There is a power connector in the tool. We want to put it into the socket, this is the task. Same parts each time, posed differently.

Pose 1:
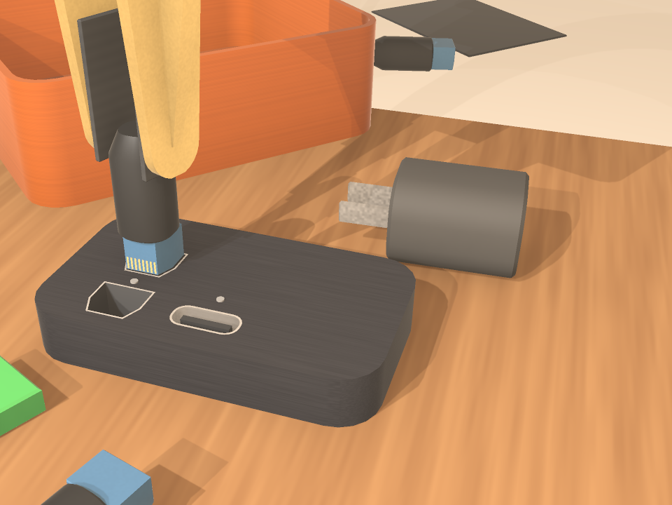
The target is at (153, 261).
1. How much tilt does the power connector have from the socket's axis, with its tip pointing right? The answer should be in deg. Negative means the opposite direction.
0
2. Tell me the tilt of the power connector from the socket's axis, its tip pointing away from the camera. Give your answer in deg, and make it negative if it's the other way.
0
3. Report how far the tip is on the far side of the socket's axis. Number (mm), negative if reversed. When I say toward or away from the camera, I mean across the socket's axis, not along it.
0
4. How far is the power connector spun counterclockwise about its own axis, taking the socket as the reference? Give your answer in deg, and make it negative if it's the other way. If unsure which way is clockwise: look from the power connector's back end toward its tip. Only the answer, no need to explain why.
0
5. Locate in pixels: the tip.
(152, 261)
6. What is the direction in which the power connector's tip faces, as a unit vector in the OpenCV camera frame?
[-0.03, 0.85, 0.53]

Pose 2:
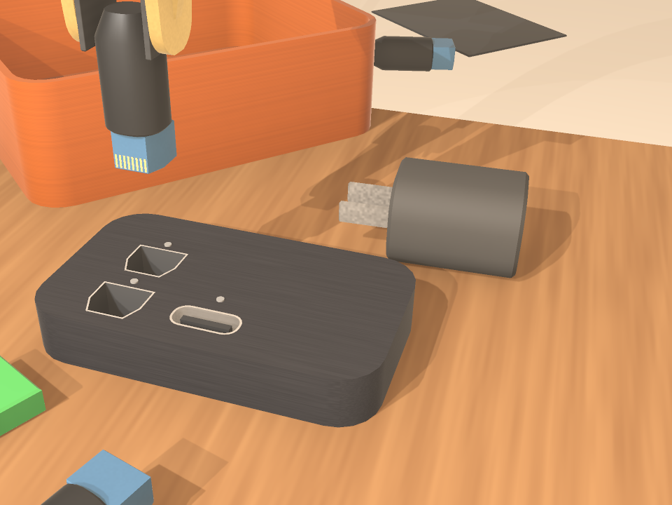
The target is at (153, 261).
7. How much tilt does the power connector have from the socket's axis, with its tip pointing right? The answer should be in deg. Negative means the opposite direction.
0
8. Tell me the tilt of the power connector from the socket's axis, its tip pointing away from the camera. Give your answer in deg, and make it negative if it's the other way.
0
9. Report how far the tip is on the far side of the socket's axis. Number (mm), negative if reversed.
0
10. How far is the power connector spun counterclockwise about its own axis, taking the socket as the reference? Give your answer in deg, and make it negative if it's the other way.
0
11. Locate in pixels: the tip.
(142, 161)
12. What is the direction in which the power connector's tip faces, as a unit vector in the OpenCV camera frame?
[-0.03, 0.85, 0.53]

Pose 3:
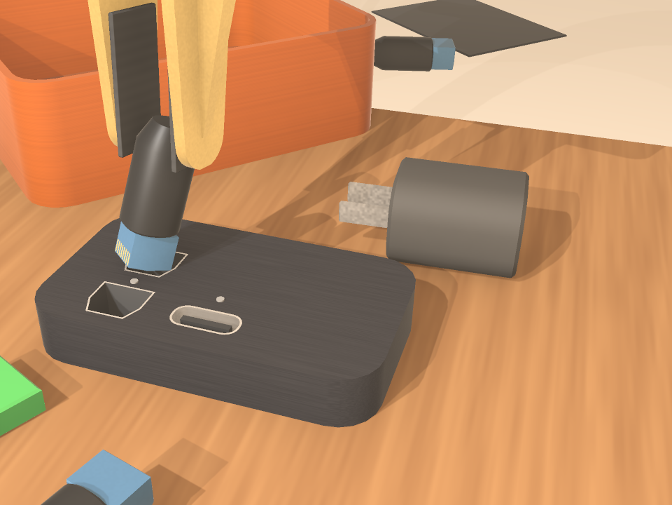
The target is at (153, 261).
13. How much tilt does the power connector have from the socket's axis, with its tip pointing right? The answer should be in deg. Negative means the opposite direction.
-17
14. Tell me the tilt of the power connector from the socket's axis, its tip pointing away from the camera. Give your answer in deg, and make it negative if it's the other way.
-5
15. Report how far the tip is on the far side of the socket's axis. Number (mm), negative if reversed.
-1
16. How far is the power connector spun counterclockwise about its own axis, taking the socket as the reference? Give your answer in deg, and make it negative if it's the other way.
-39
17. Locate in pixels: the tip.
(141, 259)
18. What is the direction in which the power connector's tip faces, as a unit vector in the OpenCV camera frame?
[-0.29, 0.88, 0.37]

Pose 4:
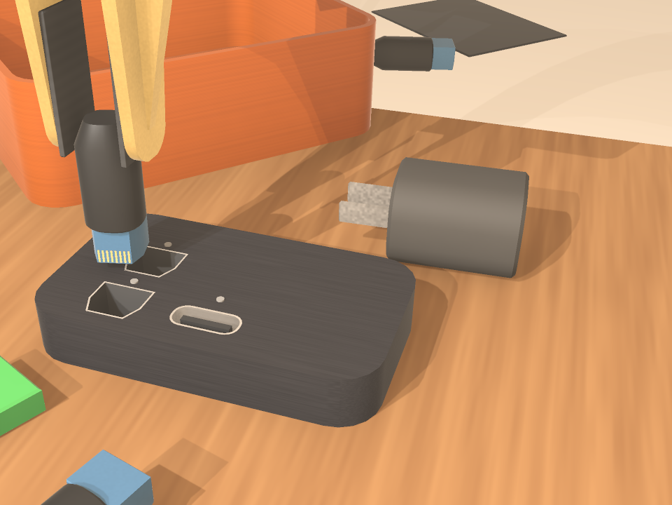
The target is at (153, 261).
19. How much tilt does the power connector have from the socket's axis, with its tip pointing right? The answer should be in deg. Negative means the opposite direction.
0
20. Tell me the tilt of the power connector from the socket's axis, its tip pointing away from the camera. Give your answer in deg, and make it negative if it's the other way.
0
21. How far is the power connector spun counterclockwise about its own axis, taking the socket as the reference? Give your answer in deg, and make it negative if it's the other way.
15
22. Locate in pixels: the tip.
(120, 252)
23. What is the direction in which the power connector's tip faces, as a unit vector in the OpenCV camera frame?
[-0.03, 0.85, 0.53]

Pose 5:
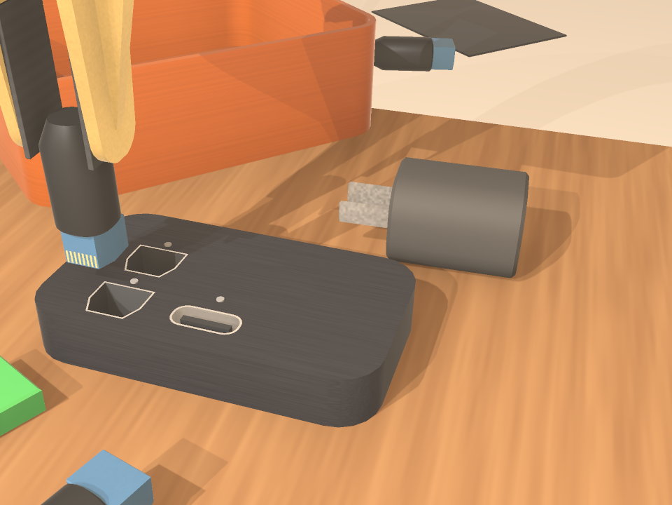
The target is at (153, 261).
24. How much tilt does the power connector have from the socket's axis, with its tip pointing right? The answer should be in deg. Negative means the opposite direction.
2
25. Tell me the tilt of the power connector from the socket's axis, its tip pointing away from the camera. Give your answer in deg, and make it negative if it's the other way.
3
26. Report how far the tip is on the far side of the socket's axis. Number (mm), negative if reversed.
-5
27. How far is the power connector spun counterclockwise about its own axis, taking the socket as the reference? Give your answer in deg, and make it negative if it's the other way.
0
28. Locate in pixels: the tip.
(94, 253)
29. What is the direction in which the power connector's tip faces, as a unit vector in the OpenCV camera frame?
[-0.01, 0.82, 0.58]
